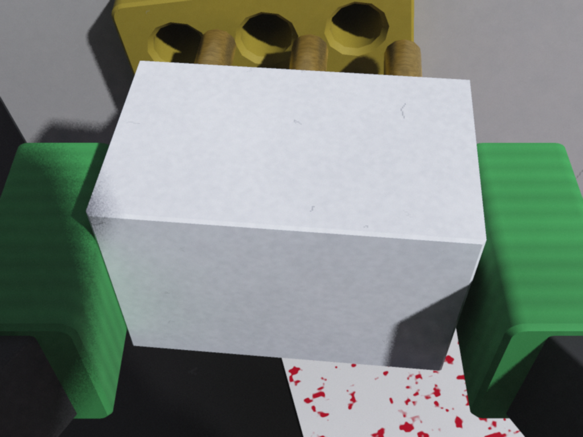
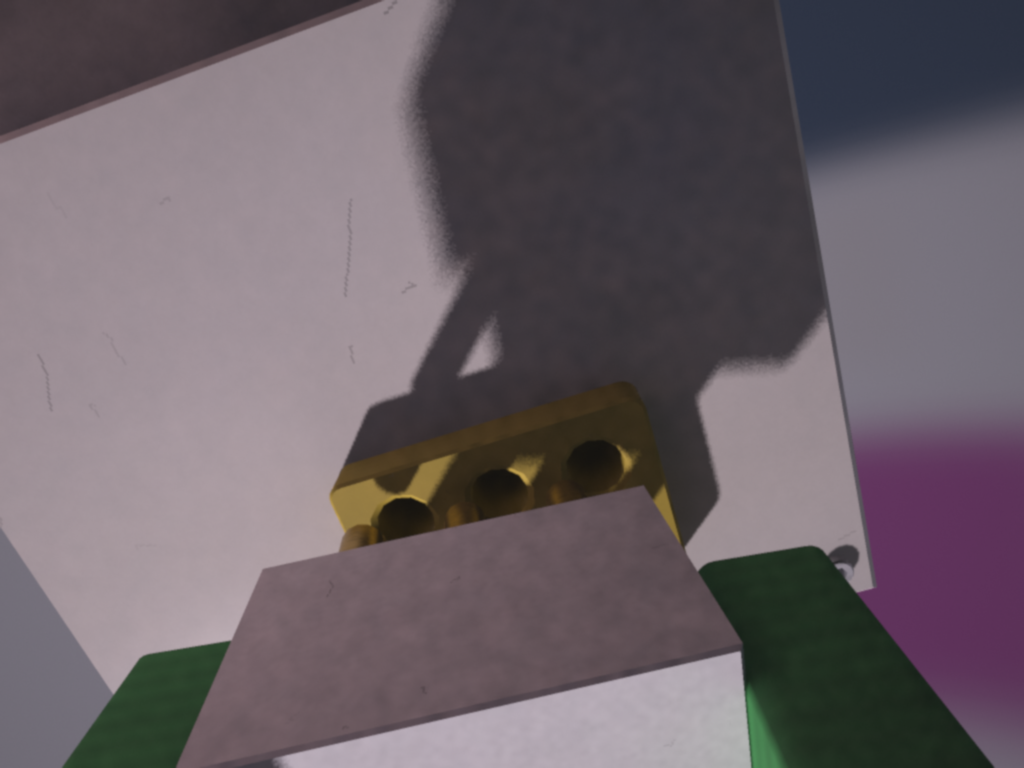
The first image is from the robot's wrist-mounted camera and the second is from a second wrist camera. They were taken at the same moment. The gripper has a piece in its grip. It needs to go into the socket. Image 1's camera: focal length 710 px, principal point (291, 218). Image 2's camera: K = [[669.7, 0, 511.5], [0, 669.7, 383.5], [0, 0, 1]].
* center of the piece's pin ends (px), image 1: (308, 85)
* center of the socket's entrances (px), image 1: (273, 74)
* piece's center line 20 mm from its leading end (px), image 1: (296, 195)
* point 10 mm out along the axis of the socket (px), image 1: (271, 123)
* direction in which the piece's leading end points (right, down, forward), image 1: [0.09, -0.77, 0.63]
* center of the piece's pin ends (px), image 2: (475, 563)
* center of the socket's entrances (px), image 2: (515, 538)
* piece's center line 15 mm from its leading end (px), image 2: (482, 650)
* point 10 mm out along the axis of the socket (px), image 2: (516, 590)
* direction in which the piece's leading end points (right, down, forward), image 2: [-0.10, -0.31, 0.94]
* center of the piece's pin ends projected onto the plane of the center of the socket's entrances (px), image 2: (476, 549)
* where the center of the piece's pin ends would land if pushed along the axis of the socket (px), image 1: (308, 71)
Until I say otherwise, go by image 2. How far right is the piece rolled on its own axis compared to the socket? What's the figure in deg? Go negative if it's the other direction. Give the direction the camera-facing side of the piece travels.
7
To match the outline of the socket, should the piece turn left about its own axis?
yes
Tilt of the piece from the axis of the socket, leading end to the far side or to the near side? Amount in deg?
1° to the far side
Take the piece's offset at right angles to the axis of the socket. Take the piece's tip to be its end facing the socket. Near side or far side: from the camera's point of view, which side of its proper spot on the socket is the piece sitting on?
Far side
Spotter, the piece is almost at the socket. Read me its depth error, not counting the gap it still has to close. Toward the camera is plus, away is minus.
-1.6 mm
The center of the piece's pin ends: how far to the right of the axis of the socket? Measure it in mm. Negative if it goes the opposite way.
-4.7
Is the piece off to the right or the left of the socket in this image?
The left
